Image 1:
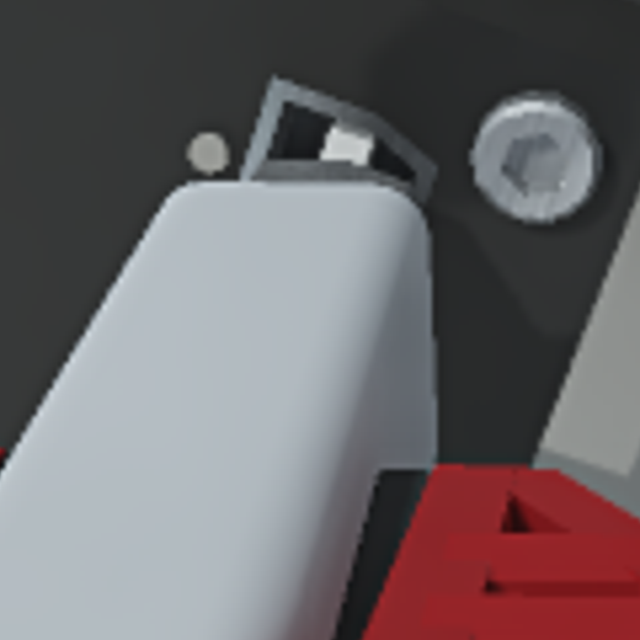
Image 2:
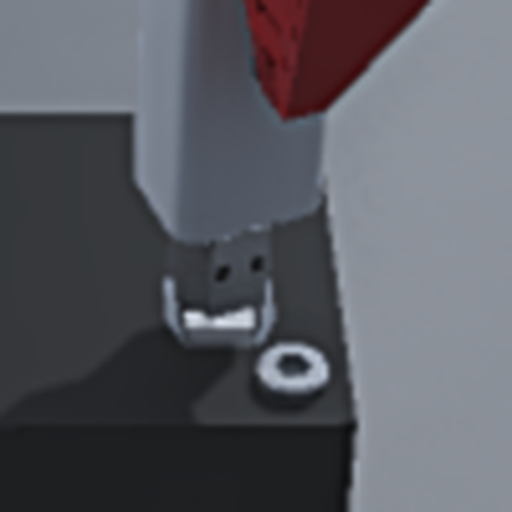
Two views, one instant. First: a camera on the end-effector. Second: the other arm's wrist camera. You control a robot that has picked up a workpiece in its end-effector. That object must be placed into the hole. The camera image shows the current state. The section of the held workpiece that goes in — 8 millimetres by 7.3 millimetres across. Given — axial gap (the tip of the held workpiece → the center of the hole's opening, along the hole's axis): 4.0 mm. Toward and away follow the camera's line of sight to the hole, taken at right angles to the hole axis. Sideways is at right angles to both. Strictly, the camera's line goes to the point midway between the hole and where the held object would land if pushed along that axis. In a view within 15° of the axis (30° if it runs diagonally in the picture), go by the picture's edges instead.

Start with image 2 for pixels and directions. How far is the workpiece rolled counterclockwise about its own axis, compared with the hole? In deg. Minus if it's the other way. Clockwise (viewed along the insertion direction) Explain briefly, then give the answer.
Across its tip, its midline runs from (182, 300) to (260, 278)
Matched to the hole, that would run from (178, 289) to (264, 289)
So it's rolled about 20° counterclockwise
Answer: 20
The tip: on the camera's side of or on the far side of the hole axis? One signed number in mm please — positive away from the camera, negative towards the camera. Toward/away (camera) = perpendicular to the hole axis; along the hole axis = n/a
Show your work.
Image 2: tip at (221, 289), hole at (219, 312)
Image 1: tip at (339, 233), hole at (330, 195)
Let g be the gap along the axis, d the offset away from image 2's camera, and s the offset to the right in image 2
s ≈ 0.0 mm
In image 2 it looks 2.2 mm out along the axis: 0.73 g + 0.68 d = 2.2
In image 1 it looks 1.2 mm across the axis (right is positive): -1.0 d + 0.03 s = 1.2
Solving: g = 4.1 mm, d = -1.2 mm
Answer: -1.2
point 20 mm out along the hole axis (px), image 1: (259, 359)
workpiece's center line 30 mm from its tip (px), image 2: (235, 36)
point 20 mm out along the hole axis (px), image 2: (228, 150)
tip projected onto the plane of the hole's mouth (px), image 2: (219, 321)
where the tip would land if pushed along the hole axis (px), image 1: (351, 204)
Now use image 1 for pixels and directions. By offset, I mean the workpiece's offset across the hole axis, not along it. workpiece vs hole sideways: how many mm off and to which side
1.2 mm, right
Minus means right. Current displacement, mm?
-1.2 mm
